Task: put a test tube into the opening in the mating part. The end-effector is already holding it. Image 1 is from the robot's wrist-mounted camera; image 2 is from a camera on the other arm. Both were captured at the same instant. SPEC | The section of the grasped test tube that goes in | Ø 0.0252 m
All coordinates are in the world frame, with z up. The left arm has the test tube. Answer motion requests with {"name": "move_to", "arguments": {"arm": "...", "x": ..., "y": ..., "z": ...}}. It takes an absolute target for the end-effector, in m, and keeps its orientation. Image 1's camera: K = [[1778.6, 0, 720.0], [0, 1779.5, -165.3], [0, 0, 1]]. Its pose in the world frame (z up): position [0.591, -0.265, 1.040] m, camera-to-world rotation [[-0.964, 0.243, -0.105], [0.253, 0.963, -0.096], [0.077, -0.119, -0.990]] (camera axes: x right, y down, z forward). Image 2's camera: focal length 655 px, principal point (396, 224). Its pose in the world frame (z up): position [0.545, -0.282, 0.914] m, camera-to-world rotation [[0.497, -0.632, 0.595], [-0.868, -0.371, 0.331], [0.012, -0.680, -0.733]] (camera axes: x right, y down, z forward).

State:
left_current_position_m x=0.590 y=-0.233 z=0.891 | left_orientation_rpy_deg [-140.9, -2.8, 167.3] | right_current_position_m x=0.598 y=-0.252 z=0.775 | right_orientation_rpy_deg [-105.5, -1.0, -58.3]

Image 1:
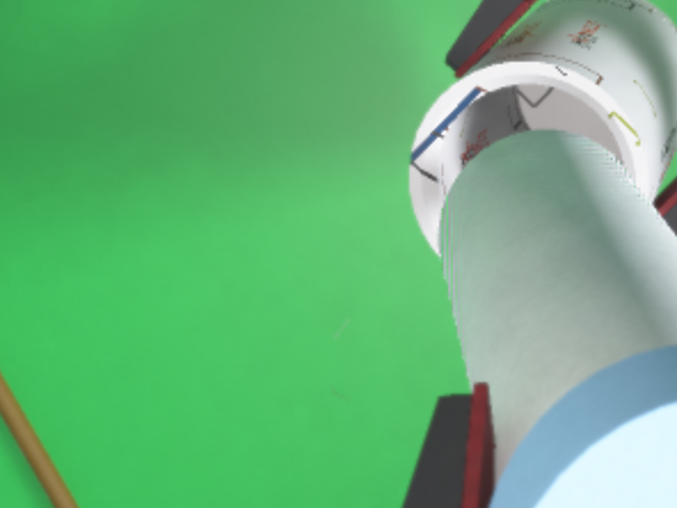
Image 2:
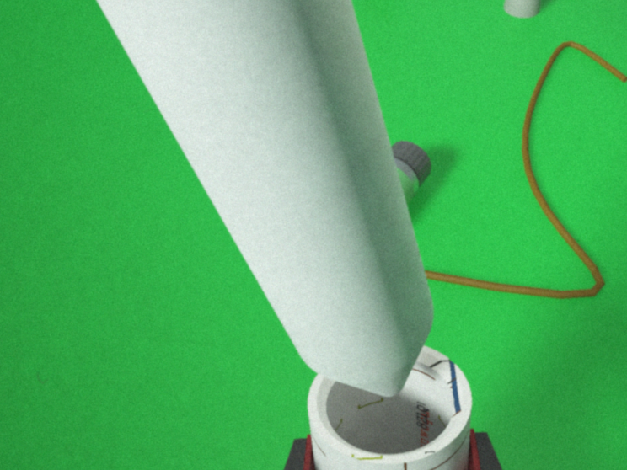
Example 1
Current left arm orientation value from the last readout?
[-140.9, -2.8, 167.3]
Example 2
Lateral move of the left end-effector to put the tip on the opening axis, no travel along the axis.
{"name": "move_to", "arguments": {"arm": "left", "x": 0.590, "y": -0.233, "z": 0.891}}
